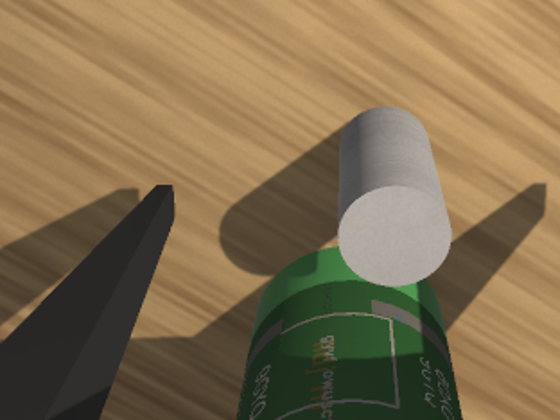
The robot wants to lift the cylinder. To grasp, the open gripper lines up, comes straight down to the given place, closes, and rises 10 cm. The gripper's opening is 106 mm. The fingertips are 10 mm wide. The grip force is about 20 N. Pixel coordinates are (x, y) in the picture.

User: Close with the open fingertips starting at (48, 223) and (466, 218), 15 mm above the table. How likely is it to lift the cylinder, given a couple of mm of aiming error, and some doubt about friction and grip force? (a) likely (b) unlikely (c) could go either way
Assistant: b
